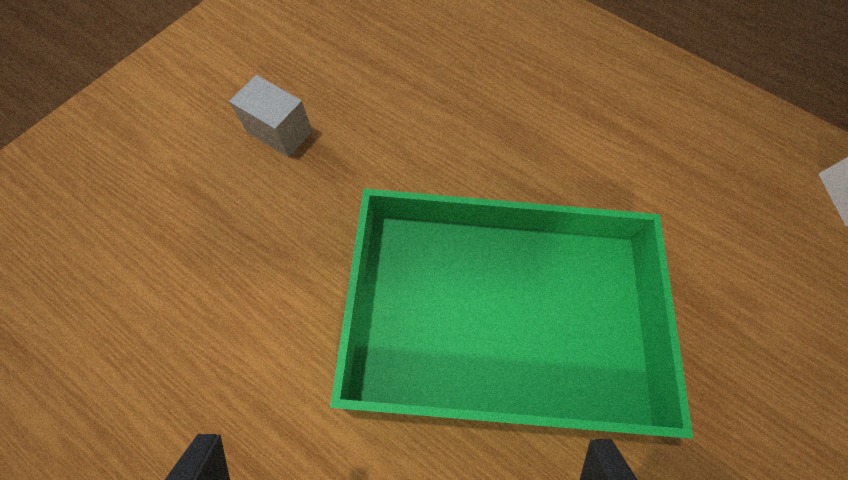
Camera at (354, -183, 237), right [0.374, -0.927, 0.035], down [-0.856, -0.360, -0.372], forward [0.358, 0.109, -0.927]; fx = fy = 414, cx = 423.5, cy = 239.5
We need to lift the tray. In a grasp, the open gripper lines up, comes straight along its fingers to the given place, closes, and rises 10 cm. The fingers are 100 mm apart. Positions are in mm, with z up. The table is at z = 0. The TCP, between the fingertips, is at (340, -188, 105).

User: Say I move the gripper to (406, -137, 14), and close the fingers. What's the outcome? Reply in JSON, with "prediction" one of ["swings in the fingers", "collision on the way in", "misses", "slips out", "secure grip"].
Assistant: {"prediction": "secure grip"}

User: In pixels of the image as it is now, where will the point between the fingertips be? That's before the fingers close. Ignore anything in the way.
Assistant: (368, 280)

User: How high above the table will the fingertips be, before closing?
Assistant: 14 mm

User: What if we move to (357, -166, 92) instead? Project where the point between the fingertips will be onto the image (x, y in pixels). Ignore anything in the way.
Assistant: (365, 377)

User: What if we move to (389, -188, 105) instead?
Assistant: (465, 307)

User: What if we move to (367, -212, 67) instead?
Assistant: (491, 404)

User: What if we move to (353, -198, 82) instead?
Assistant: (448, 428)

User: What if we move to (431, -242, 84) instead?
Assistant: (624, 271)

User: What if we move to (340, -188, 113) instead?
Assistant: (406, 469)
